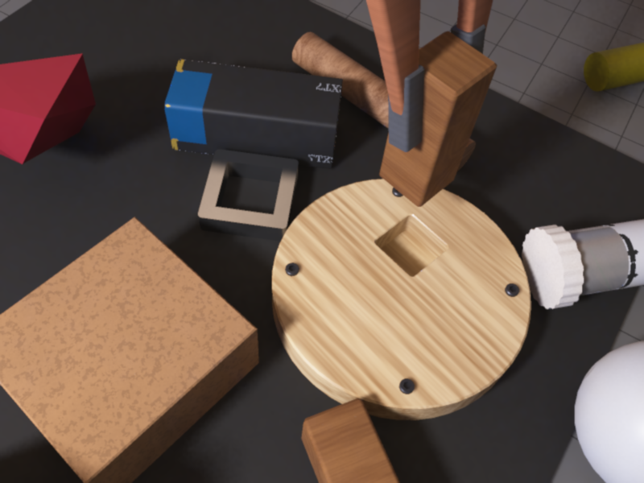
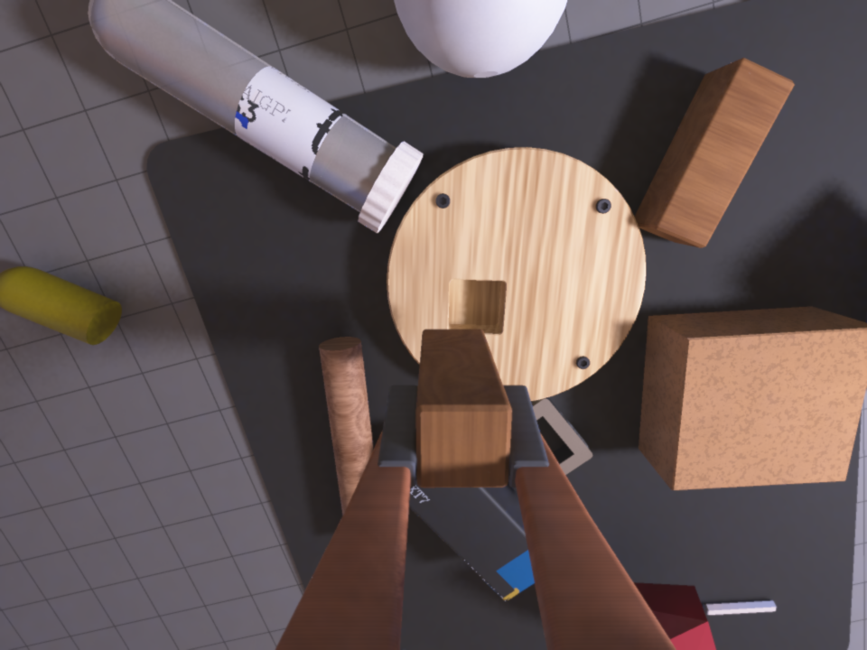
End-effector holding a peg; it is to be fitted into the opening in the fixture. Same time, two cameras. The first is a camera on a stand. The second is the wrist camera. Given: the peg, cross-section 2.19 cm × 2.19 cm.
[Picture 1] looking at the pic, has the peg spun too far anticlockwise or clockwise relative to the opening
anticlockwise
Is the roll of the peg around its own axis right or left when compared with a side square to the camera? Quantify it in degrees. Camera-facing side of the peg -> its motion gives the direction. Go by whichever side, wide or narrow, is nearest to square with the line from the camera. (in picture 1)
29 degrees left
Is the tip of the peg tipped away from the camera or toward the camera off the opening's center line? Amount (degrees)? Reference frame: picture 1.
0 degrees
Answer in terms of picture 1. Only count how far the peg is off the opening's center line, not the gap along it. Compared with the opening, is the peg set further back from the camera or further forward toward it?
Further back
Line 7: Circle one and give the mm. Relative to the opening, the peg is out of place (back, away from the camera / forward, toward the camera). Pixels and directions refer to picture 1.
Back, away from the camera, 15 mm
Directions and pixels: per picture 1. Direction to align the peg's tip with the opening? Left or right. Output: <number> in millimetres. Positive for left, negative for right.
-6
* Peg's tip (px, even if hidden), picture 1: (416, 178)
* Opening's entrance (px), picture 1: (411, 244)
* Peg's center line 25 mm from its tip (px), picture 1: (429, 135)
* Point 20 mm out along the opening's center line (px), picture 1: (420, 216)
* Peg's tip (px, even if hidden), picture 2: (452, 357)
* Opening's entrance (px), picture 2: (476, 307)
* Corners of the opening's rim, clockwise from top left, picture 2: (450, 279), (506, 281), (502, 334), (448, 332)
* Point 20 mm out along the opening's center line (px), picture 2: (481, 321)
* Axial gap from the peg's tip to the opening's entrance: 23 mm
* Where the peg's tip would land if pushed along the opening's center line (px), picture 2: (450, 336)
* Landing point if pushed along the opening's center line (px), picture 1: (406, 211)
